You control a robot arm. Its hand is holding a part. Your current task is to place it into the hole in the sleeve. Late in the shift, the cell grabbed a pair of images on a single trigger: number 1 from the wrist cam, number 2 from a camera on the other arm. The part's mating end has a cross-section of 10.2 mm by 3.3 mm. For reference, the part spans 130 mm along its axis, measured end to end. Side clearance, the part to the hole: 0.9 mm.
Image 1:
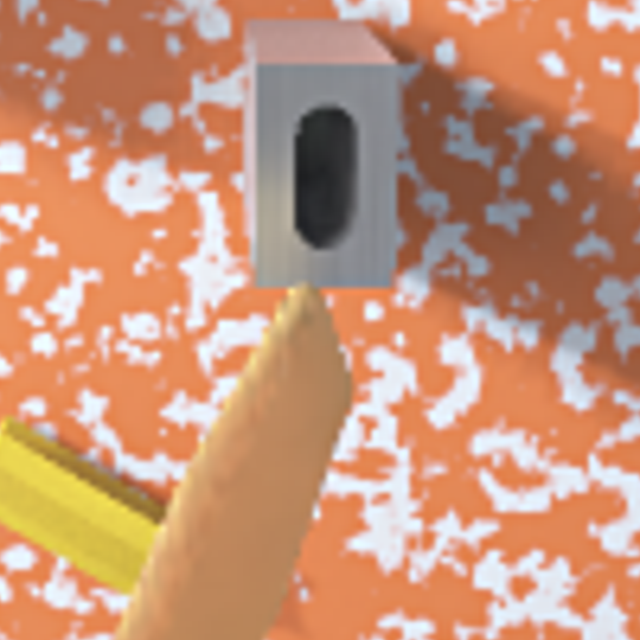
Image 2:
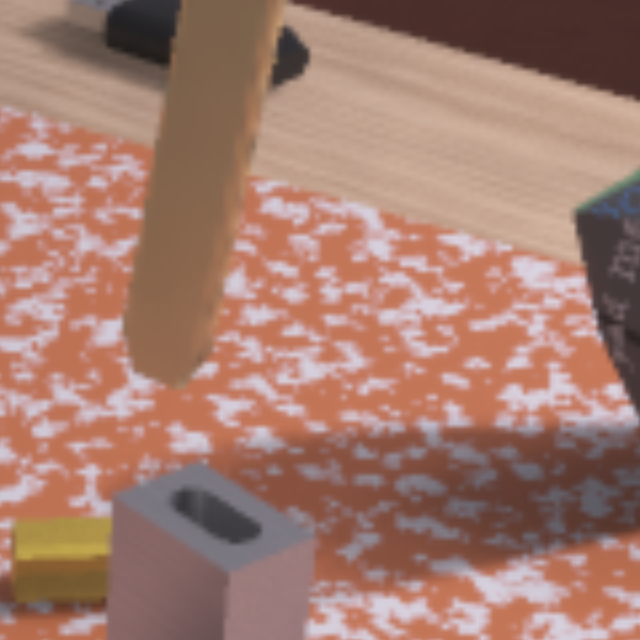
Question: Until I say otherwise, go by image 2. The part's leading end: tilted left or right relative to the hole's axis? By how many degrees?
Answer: Left, 8 deg

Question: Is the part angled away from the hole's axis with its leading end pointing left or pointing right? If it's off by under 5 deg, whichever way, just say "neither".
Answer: Left

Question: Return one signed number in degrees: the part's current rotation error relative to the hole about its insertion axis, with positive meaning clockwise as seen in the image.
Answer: -20

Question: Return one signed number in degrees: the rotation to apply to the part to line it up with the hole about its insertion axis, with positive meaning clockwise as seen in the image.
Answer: 20

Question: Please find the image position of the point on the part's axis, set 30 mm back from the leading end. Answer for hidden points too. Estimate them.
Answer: (219, 71)

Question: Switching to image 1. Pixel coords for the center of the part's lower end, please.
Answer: (325, 335)

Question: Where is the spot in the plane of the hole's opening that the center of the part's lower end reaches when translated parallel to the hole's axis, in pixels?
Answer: (317, 302)

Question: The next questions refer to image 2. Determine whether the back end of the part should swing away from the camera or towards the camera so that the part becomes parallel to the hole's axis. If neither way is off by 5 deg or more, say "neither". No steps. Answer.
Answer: Towards

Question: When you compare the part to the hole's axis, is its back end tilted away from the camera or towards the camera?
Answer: Away

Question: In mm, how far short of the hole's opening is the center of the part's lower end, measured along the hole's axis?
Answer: 10.5 mm

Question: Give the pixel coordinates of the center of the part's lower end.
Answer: (158, 378)

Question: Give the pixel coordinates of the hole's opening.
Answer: (213, 515)

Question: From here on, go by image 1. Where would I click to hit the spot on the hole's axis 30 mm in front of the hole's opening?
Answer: (355, 258)

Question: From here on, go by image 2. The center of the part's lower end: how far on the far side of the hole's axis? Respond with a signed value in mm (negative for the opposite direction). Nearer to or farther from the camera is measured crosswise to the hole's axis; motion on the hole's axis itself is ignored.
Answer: 8.2

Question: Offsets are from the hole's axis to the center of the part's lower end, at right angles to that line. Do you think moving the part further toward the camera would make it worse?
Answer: No

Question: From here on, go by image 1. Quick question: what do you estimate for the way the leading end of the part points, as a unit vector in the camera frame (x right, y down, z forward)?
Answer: [0.18, -0.17, 0.97]

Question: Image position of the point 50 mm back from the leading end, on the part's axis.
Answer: (219, 571)

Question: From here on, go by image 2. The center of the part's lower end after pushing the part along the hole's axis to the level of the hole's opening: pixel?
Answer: (153, 471)

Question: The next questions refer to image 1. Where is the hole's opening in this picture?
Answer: (326, 177)

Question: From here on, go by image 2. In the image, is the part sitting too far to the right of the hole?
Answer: No

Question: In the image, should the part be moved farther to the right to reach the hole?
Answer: Yes

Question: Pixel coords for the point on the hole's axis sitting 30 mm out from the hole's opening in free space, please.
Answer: (236, 230)

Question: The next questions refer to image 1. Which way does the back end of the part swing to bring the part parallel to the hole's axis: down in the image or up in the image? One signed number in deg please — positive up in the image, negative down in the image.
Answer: 0
